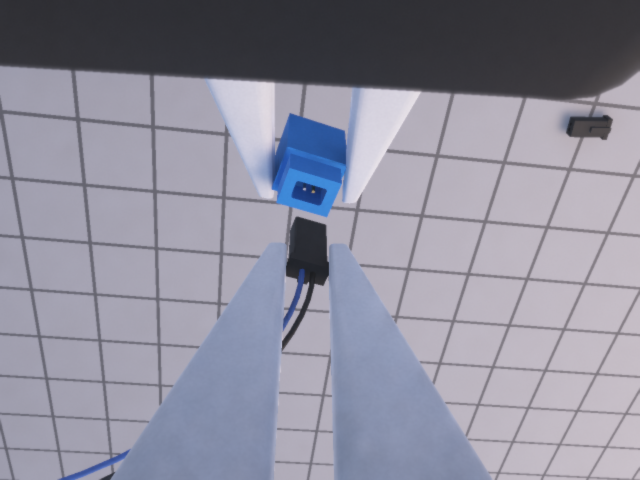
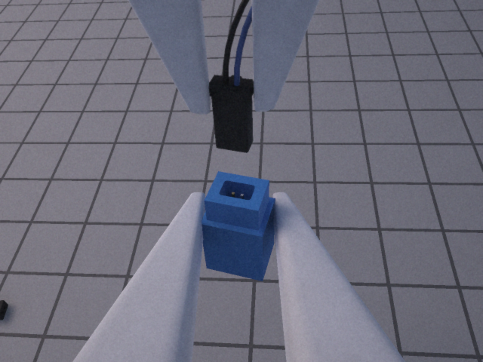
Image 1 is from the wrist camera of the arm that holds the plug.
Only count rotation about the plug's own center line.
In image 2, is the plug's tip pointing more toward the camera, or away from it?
Away

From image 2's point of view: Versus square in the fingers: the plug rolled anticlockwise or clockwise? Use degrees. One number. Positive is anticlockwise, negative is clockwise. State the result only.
-18

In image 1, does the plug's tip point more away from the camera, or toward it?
Away

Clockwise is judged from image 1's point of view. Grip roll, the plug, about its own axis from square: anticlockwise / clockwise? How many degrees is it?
18° clockwise
